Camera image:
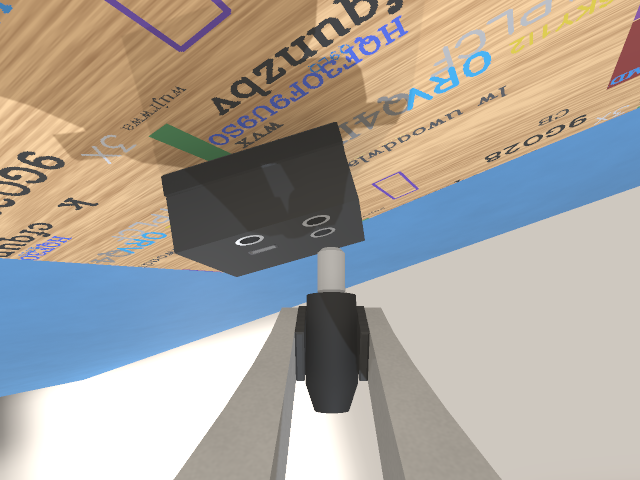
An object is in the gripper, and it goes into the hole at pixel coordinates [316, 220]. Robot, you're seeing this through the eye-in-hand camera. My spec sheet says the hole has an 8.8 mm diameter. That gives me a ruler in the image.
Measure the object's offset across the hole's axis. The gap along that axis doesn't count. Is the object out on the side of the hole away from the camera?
No

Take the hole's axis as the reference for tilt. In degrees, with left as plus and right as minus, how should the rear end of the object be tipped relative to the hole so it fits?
-14°

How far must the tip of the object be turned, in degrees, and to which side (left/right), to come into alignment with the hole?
14 degrees, left

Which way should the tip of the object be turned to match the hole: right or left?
Left
